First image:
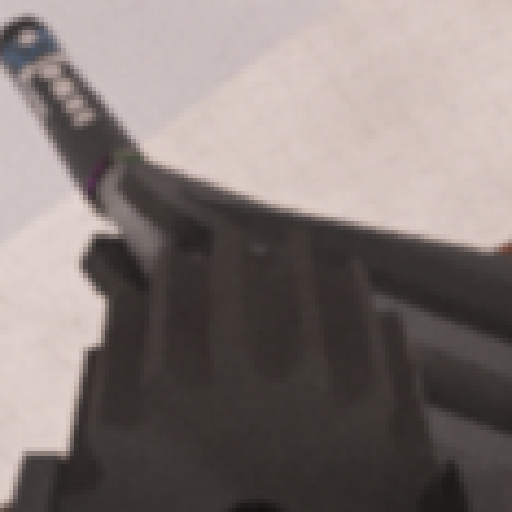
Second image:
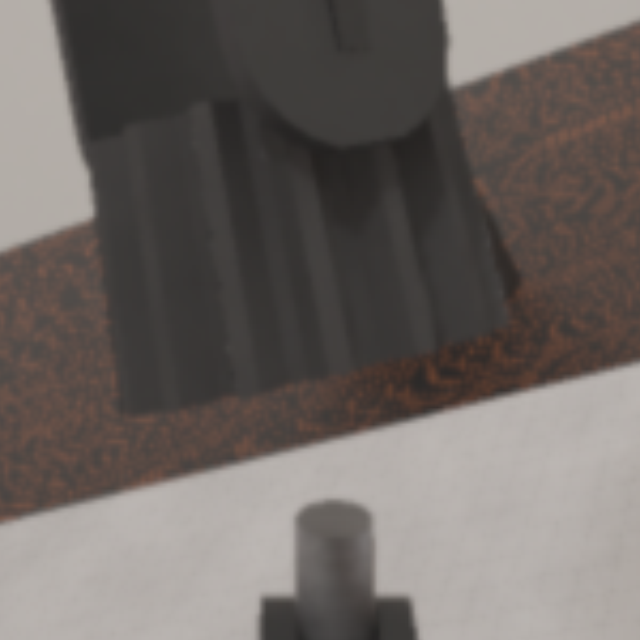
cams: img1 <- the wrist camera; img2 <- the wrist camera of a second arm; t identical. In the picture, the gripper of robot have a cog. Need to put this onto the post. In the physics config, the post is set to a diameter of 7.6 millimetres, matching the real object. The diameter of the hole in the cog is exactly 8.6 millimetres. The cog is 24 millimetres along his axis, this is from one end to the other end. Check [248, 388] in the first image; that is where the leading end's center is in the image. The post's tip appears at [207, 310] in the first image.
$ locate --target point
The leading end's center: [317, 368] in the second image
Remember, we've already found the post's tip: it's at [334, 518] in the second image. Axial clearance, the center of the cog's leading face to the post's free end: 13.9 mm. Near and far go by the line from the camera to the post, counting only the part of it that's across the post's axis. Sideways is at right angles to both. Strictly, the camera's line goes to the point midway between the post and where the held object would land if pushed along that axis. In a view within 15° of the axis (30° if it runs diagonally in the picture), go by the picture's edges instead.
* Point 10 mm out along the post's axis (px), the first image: [236, 353]
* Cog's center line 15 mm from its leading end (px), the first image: [252, 479]
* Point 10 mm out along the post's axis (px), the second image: [334, 406]
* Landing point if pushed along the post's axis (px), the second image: [317, 523]
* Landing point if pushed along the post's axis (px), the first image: [207, 326]

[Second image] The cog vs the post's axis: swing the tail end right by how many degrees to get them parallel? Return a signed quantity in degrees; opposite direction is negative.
+12

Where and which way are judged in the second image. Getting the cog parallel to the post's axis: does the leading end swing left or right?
Left

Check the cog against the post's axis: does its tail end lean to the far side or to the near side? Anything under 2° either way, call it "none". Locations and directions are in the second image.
Far side

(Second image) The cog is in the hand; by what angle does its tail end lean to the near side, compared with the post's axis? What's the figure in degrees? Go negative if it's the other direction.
-16
